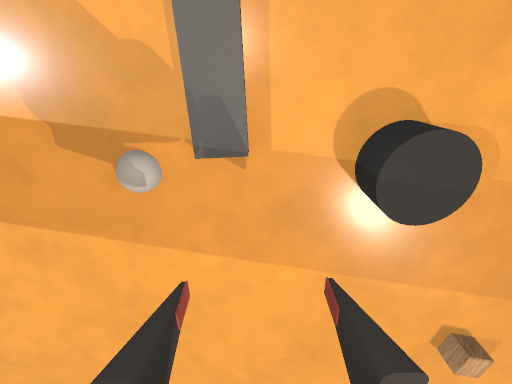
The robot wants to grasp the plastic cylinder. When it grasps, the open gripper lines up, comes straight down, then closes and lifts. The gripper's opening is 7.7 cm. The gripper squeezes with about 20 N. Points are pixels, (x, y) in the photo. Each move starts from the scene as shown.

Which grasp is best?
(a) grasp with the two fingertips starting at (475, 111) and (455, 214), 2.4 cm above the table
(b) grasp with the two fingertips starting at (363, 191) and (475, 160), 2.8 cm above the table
(b)
